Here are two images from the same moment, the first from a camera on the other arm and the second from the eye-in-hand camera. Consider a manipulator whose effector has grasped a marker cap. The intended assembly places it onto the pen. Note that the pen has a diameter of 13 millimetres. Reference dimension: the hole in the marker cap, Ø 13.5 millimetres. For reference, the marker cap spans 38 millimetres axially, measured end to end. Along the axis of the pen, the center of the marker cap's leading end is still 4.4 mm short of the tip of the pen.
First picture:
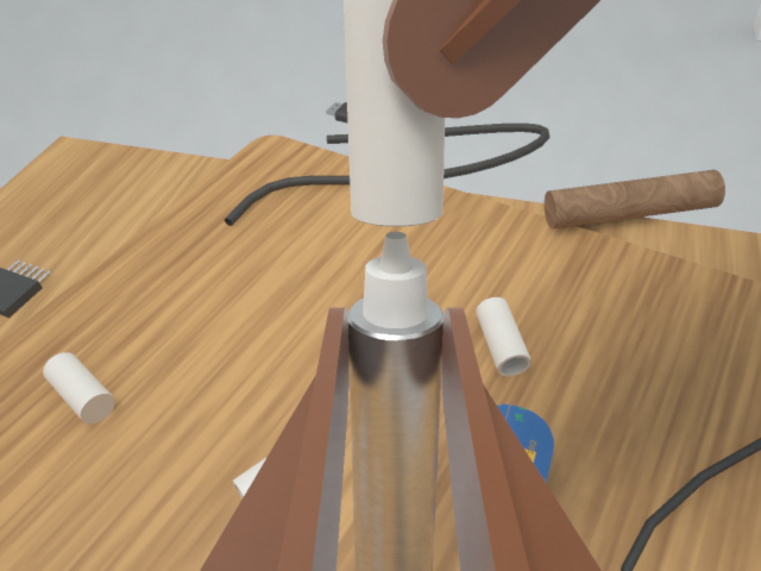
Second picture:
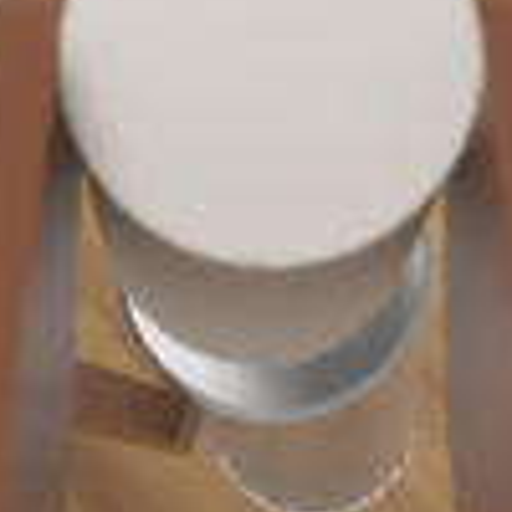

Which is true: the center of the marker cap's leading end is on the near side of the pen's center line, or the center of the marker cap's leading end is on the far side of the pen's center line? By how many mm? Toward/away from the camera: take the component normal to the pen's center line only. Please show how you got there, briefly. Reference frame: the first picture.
Leading end at [397, 213], pen at [396, 235]
Gap along the axis ≈ 4.4 mm
Pushed straight on, it lands at [396, 235]
Its miss has a component of 0.1 px to the far side
Scale that way ≈ 1.97 px/mm
Offset = 0.1 / 1.97 = 0.1 mm
Answer: far side, 0.1 mm
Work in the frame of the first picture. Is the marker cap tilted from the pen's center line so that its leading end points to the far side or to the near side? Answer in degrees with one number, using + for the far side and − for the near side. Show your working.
Leading end at [397, 213]
20 mm back along its center line: [396, 101]
If it were straight, that would be at [397, 102]
The difference has a component of 1.2 px to the far side
At about 1.07 px/mm, that's 1.2 / 1.07 = 1.1 mm
Its back end leans asin(1.1 / 20) = 3° that way, so its leading end points to the near side
Answer: -3
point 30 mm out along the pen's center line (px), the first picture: [397, 68]
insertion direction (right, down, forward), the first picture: [0.00, 0.90, 0.44]
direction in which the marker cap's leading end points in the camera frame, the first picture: [0.01, 0.92, 0.39]
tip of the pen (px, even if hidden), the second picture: [260, 215]
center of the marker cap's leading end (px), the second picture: [257, 206]
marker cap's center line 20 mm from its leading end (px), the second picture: [263, 137]
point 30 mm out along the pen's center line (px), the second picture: [232, 109]
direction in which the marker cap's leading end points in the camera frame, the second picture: [0.00, 0.30, 0.95]
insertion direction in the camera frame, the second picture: [0.05, 0.30, 0.95]
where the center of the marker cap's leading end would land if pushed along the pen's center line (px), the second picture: [261, 218]
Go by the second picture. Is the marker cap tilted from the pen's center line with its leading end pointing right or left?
left
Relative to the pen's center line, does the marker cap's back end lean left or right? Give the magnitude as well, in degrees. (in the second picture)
right, 3 degrees
